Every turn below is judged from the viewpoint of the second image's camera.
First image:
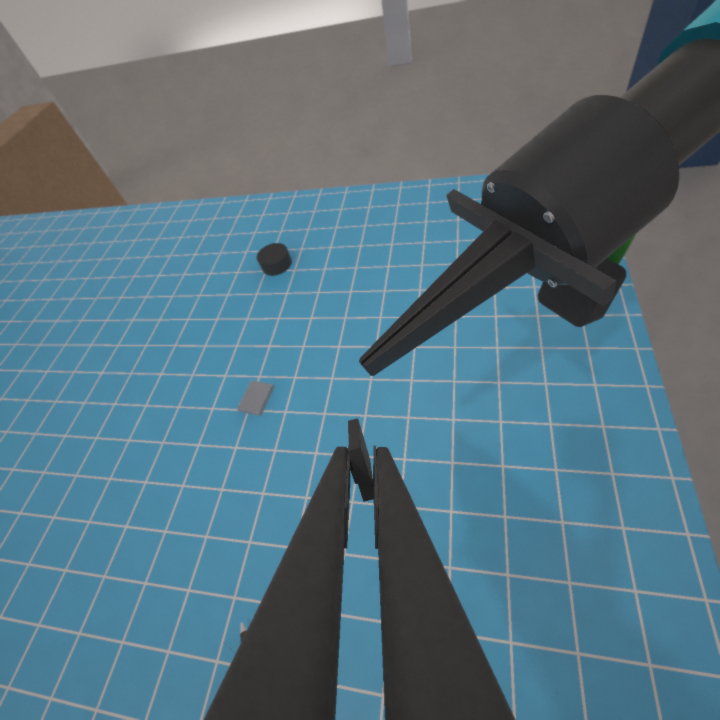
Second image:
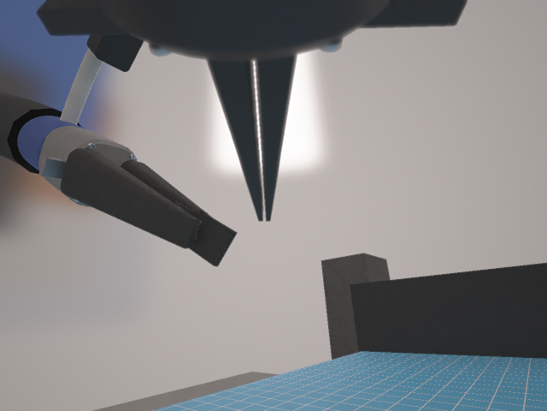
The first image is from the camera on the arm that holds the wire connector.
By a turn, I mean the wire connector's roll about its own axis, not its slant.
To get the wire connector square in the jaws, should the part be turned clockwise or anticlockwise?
anticlockwise
